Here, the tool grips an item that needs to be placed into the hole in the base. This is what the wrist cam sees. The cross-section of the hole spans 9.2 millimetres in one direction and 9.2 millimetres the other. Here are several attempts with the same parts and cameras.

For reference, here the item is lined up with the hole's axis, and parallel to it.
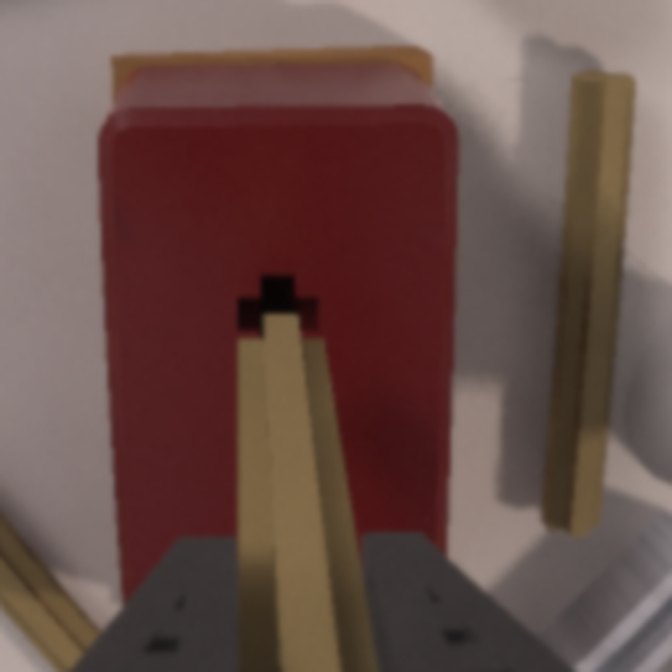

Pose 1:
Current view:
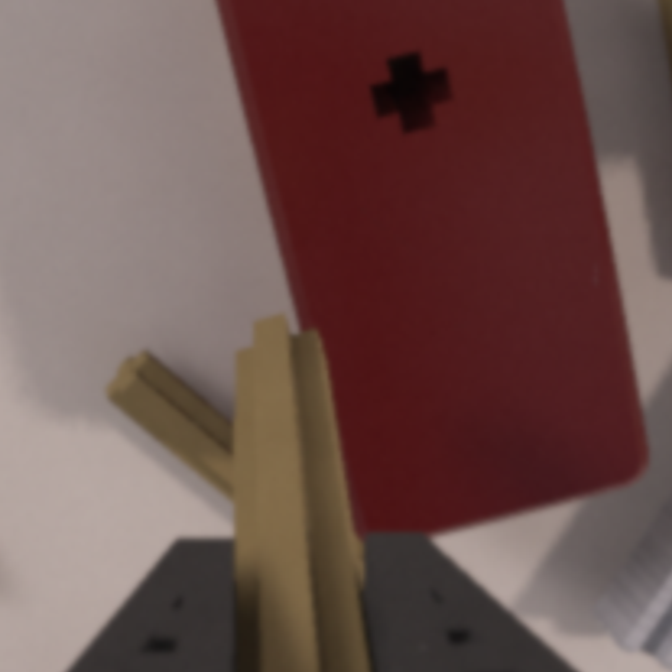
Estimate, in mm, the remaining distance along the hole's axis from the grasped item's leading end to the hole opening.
Unclear when looking along the axis: roughly 15 to 31 mm. A look from the side would help.

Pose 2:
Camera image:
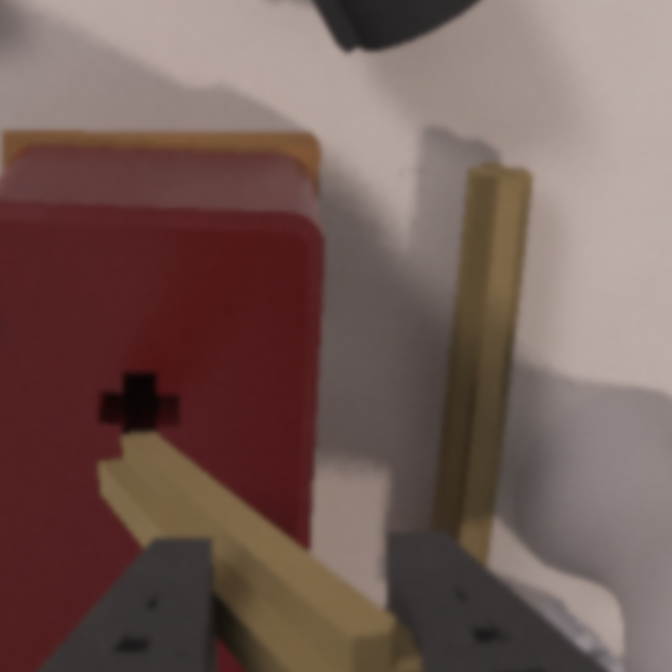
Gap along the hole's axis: 13 mm

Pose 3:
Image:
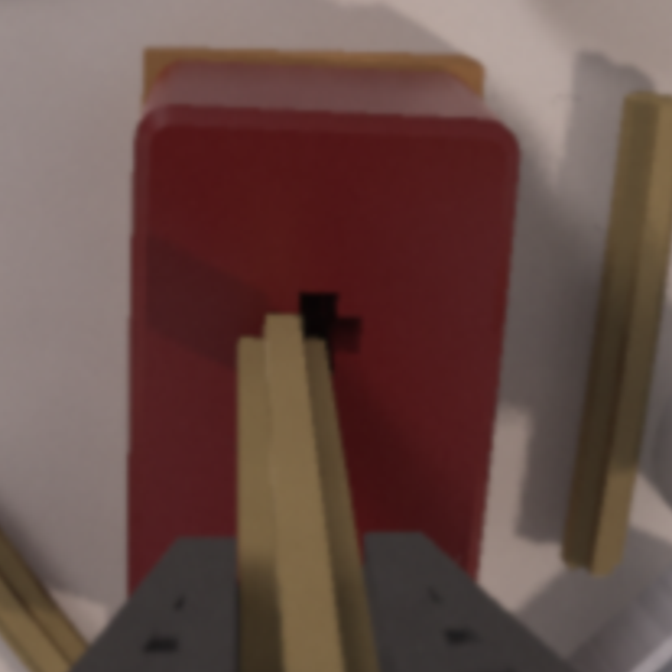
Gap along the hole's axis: 1 mm

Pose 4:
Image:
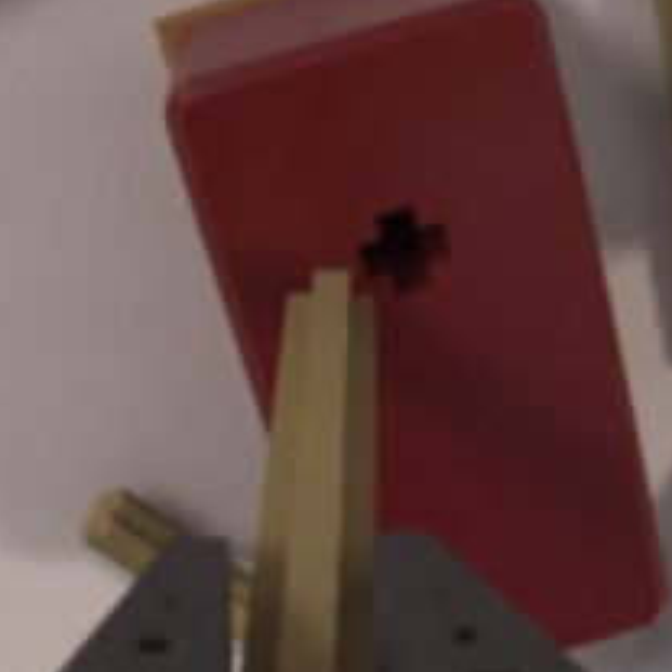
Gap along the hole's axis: 2 mm

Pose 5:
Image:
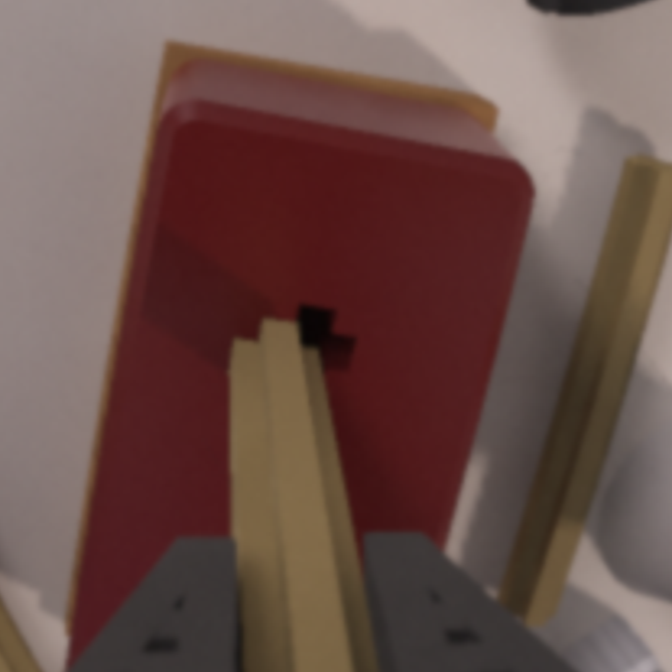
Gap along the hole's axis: 1 mm

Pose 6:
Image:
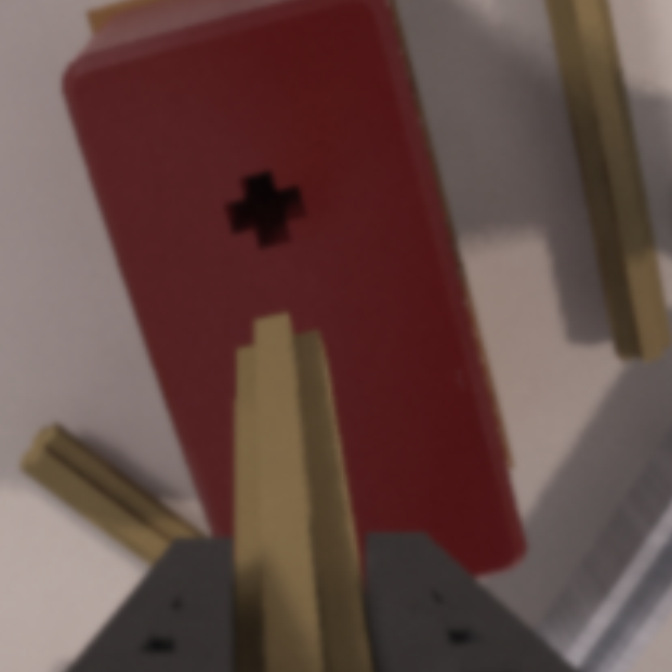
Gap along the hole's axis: 24 mm

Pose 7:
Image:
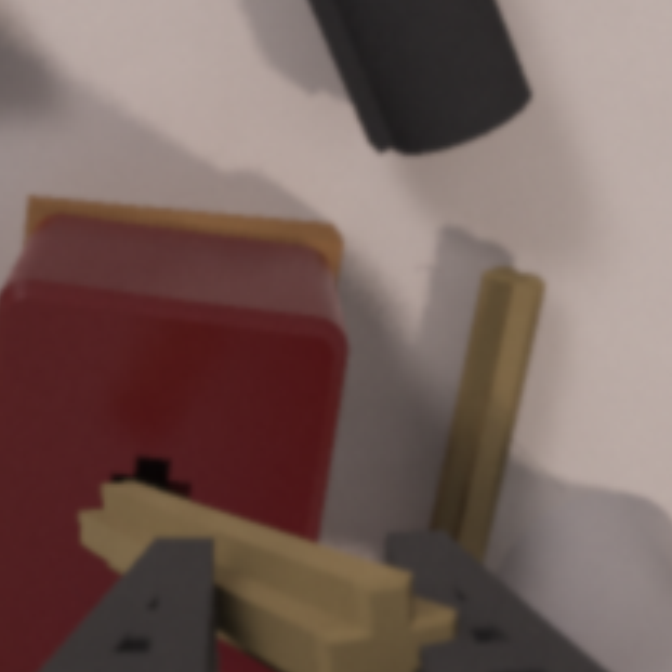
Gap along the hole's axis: 13 mm
